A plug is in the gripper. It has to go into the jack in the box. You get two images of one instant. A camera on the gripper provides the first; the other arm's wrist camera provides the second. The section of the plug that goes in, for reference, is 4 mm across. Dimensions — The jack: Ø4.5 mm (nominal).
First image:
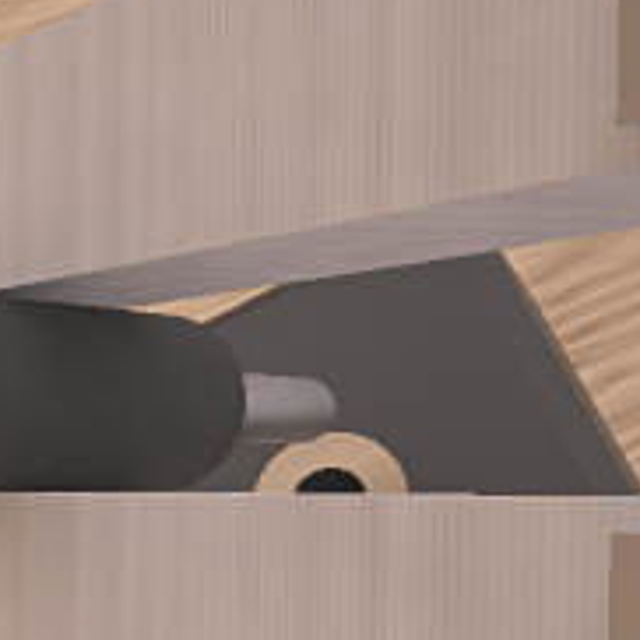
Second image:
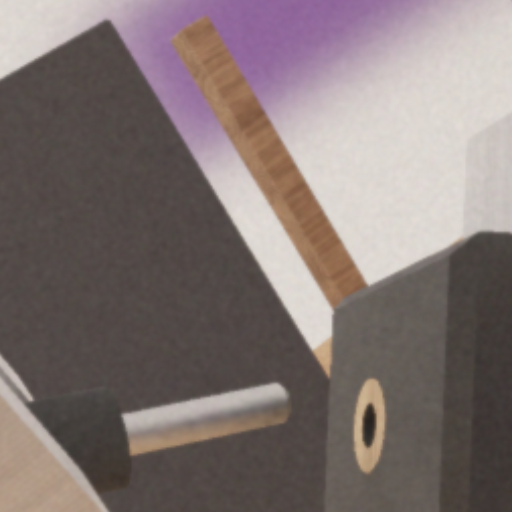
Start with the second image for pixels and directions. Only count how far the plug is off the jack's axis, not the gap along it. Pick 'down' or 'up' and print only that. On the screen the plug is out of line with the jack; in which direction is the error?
up
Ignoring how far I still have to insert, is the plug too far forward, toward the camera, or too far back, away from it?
It's too far back.
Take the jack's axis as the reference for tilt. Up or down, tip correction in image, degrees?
Down 13.4°
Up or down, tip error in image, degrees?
Up 13.4°
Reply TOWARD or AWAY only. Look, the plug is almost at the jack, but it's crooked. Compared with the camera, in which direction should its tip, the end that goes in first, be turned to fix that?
TOWARD
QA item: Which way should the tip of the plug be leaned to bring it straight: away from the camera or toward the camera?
The tip should be leaned 10.8° toward the camera.
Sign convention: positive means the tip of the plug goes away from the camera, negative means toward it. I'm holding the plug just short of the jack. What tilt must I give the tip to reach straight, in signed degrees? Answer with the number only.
-10.8
